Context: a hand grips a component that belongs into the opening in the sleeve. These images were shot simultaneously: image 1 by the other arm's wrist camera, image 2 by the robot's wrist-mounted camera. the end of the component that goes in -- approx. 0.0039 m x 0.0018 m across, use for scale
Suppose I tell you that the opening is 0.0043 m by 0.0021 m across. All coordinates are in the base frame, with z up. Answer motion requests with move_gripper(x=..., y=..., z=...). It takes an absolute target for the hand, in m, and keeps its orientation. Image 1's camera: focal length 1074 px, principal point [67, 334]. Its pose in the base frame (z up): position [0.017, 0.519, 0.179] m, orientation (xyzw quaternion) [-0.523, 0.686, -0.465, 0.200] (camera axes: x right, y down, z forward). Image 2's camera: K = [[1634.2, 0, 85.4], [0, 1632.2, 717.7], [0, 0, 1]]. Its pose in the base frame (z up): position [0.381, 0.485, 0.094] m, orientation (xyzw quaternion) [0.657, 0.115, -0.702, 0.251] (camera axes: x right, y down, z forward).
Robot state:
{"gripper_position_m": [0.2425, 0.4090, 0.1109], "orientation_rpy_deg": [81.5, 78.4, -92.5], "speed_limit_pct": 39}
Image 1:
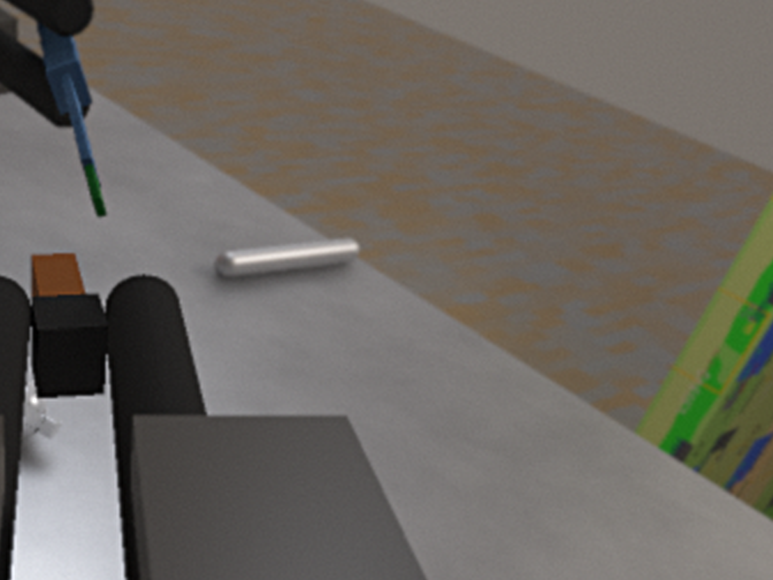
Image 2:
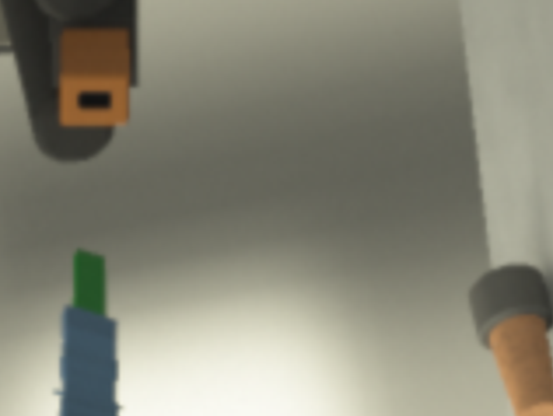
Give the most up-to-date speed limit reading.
39%
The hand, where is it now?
[0.2425, 0.4090, 0.1109]
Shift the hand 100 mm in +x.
move_gripper(x=0.3425, y=0.4090, z=0.1109)
